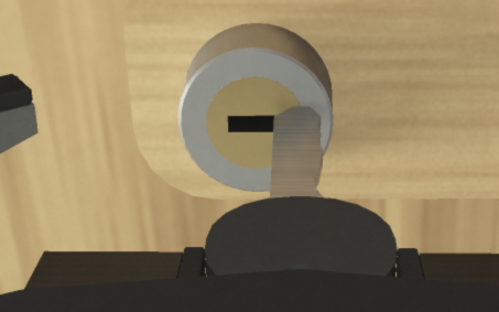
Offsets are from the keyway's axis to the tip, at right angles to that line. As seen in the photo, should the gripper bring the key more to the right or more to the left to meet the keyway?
It should bring it more to the left.

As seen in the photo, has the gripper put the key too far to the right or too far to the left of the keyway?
It has put it too far to the right.

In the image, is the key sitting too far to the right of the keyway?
Yes

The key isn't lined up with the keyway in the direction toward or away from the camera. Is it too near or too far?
Too near

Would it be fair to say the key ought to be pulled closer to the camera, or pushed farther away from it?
pushed

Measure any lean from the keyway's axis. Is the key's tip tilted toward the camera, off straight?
Yes.
